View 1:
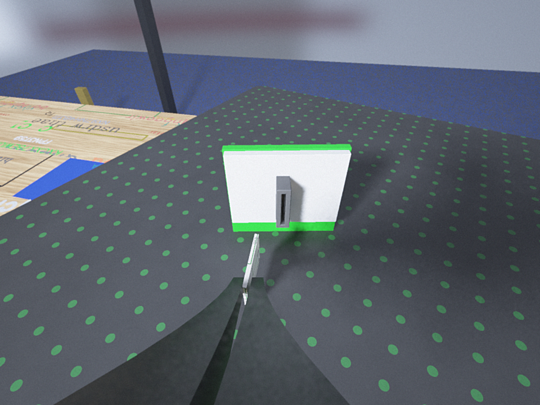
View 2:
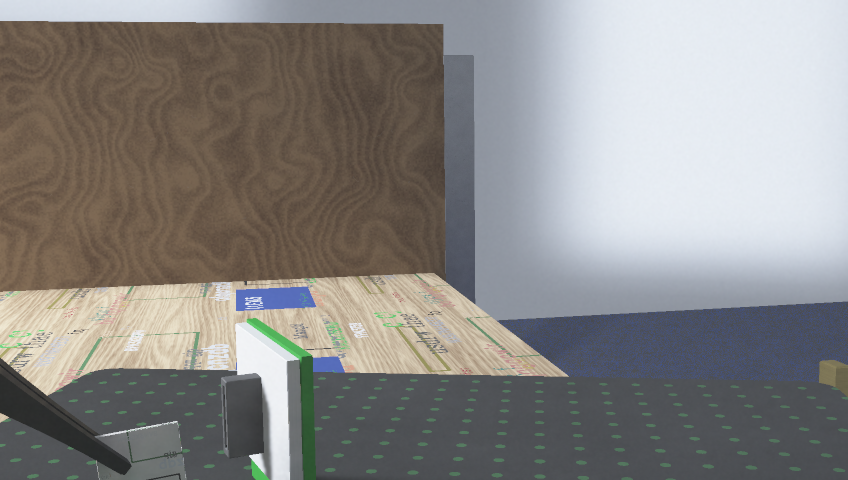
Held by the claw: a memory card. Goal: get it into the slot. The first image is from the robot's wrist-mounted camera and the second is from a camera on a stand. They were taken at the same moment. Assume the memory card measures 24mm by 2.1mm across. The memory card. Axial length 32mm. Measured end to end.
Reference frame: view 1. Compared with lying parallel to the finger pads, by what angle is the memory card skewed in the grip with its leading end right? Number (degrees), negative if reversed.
+9
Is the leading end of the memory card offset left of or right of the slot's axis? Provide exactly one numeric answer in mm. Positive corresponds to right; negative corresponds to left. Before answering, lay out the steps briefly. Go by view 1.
Leading end at (257, 246), slot at (283, 210)
Gap along the axis ≈ 13.7 mm
Pushed straight in, it lands at (258, 229)
Its miss has a component of 25.5 px left
Scale that way ≈ 1.65 px/mm
Offset = 25.5 / 1.65 = 15.5 mm
Final answer: -15.5
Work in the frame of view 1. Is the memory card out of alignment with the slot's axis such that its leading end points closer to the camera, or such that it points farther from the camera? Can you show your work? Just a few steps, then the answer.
Leading end at (257, 246)
30 mm back along its center line: (246, 294)
If it were straight, that would be at (256, 292)
The difference has a component of 3.0 px farther from the camera
At about 1.05 px/mm, that's 3.0 / 1.05 = 2.9 mm
Its tail end leans asin(2.9 / 30) = 6° that way, so its leading end points closer to the camera
Final answer: Closer
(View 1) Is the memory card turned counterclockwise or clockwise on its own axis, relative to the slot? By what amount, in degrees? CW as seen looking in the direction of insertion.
Clockwise, 1 deg
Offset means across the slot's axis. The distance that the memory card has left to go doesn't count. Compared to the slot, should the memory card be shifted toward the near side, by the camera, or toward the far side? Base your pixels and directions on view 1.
Toward the near side, 15.5 mm.
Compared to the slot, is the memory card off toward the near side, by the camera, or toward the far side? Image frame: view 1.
Toward the far side, 15.5 mm.
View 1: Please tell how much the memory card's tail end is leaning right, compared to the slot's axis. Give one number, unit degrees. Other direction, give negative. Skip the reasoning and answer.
-9
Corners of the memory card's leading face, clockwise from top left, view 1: (255, 233), (258, 234), (259, 257), (256, 256)
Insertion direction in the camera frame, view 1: [0.00, -0.66, 0.75]
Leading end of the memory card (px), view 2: (182, 450)
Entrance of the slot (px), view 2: (224, 417)
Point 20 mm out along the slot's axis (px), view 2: (171, 425)
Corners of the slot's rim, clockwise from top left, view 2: (222, 386), (224, 387), (226, 449), (225, 447)
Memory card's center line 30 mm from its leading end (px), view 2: (102, 466)
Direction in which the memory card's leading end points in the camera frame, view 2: [0.96, -0.14, 0.26]
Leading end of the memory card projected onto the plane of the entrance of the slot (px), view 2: (216, 445)
